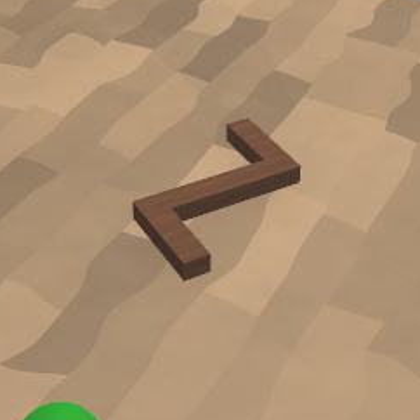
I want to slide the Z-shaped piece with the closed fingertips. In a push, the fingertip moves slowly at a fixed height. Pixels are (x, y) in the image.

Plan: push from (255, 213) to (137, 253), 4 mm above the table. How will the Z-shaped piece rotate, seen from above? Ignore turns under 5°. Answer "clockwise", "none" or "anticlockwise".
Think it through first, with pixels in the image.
In the image, it goes mostly left.
The center of mass is at (219, 191).
The push's line passes below the center of mass.
Pushing left, below the center of mass, turns it clockwise.
Answer: clockwise
